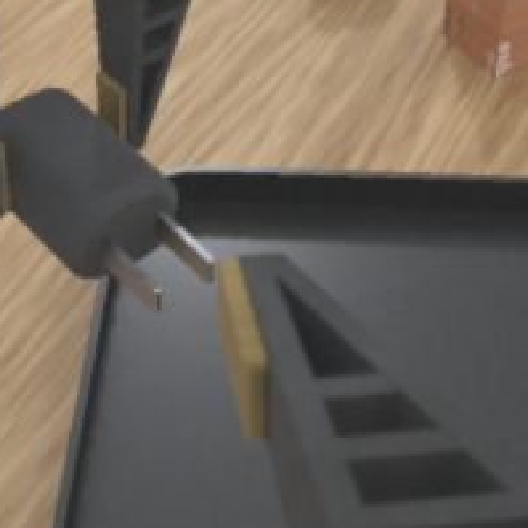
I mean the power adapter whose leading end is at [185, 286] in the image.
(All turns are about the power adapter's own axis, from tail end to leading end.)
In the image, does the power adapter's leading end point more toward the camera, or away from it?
Toward
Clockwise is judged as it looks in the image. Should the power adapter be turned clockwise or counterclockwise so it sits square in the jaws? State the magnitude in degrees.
0 deg
